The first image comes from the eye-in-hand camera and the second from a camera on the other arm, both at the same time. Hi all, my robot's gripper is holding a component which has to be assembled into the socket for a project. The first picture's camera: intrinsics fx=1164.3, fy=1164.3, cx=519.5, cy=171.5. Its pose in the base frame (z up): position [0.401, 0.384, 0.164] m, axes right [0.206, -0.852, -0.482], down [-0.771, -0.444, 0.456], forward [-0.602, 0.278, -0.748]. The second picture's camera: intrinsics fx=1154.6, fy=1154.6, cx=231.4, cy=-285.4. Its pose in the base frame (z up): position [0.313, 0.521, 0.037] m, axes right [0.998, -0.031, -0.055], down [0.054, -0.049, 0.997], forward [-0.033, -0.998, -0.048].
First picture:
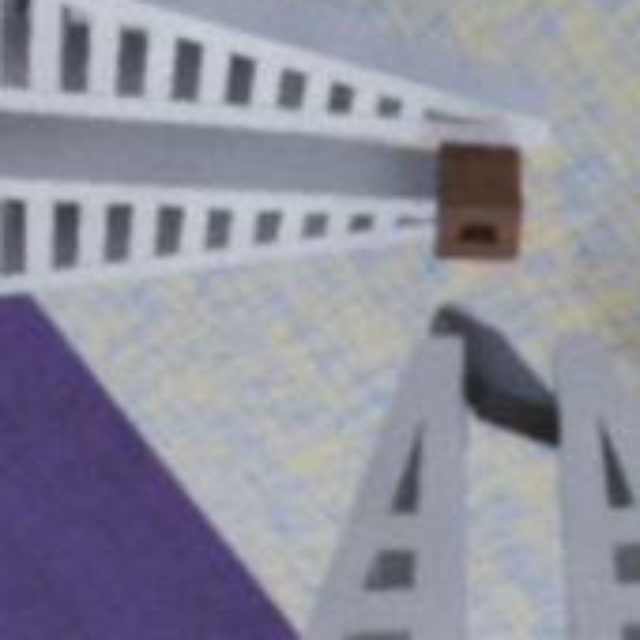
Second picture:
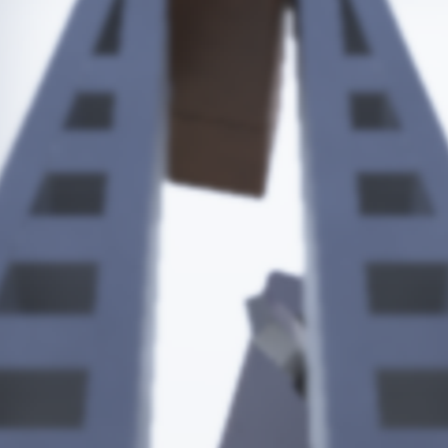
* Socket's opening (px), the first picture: (477, 234)
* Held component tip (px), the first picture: (454, 315)
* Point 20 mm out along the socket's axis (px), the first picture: (477, 362)
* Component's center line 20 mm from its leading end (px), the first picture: (485, 362)
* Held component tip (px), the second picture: (257, 311)
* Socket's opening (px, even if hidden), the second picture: (226, 144)
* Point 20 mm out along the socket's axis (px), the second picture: (220, 297)
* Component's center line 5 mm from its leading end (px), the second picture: (287, 340)
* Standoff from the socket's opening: 17.2 mm
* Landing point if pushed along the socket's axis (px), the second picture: (266, 177)
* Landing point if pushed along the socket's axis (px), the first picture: (457, 209)

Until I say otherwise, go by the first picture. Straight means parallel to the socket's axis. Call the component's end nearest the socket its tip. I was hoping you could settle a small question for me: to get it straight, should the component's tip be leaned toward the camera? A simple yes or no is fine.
Yes

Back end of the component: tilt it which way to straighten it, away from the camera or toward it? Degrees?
Away from the camera, 33.8°

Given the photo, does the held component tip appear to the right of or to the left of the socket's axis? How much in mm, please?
Left, 2.4 mm

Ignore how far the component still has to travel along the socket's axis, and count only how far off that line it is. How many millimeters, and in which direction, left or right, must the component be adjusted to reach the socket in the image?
2.4 mm, right

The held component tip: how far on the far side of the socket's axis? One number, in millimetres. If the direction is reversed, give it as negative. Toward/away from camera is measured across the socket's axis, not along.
-3.9

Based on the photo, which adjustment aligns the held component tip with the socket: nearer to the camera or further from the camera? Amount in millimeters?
Further, 3.9 mm

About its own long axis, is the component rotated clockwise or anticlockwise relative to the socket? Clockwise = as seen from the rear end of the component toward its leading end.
Clockwise

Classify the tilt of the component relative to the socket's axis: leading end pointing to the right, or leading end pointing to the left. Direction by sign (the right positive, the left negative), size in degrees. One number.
-8.6

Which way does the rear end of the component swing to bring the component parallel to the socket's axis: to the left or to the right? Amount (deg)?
Left, 8.6 degrees

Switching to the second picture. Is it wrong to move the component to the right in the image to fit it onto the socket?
Yes
